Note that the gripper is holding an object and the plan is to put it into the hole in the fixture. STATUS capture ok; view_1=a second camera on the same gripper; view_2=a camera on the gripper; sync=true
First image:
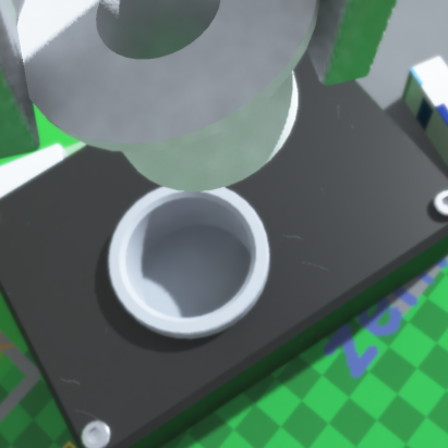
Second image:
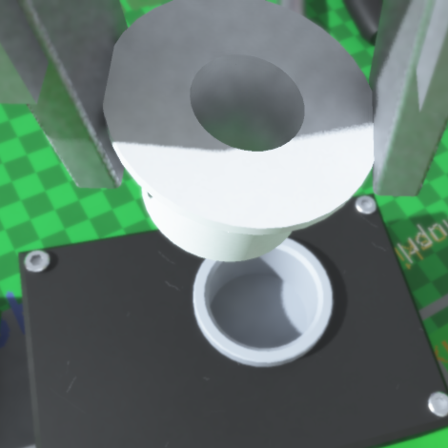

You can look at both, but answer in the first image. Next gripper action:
Tilt the object's tail end 7 deg to the right and 3 deg toward the viewer, pivoting on its bottom. Move the object 12 mm to the left and 2 mm toward the viewer. Then push it straight in.
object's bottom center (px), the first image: (205, 108)
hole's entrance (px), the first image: (186, 253)
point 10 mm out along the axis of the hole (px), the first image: (179, 239)
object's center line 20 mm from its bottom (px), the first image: (166, 24)
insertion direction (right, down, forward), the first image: [0.14, 0.37, 0.92]
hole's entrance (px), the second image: (264, 293)
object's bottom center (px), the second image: (224, 187)
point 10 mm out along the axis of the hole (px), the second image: (268, 278)
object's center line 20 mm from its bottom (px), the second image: (244, 117)
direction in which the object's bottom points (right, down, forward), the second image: [-0.23, 0.34, 0.91]
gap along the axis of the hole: 53 mm
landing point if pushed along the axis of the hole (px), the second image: (219, 298)
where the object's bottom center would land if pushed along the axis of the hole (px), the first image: (233, 229)
